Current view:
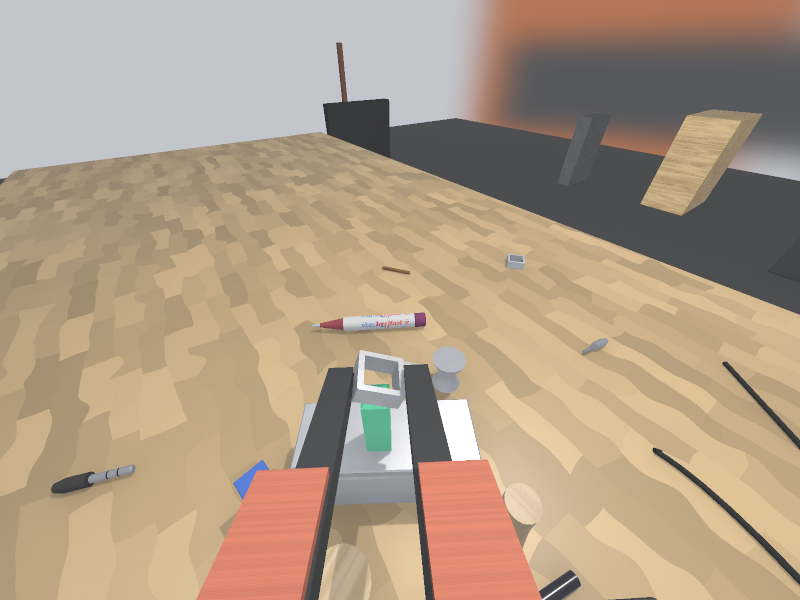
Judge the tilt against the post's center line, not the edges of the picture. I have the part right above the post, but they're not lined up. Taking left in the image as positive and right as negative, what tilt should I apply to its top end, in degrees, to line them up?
20°

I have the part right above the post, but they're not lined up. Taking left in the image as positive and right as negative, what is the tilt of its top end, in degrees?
-20°

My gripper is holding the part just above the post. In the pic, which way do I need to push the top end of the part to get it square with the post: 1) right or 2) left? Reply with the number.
2
